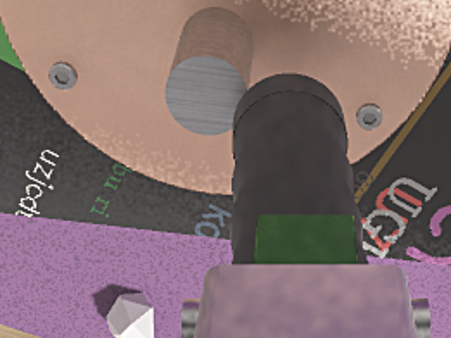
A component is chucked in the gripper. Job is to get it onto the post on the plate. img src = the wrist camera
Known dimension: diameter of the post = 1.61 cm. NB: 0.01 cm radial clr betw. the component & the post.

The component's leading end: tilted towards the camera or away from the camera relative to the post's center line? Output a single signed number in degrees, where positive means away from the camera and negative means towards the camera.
0
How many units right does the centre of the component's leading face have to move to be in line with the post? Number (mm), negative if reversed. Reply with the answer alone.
-16.5
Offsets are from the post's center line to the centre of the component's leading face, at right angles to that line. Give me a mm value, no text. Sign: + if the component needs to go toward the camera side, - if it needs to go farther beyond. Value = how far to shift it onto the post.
3.5
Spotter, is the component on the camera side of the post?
No
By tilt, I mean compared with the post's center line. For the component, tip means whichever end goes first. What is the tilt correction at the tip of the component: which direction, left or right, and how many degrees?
Right, 2°
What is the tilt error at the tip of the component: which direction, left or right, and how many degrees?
Left, 2°
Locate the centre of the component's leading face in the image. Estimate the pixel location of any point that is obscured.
(288,126)
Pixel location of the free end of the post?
(206,97)
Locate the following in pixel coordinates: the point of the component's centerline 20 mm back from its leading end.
(292,176)
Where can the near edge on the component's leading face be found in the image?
(296,73)
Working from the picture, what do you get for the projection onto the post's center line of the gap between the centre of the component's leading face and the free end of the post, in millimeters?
1.1
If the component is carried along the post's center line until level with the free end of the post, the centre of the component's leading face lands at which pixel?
(288,124)
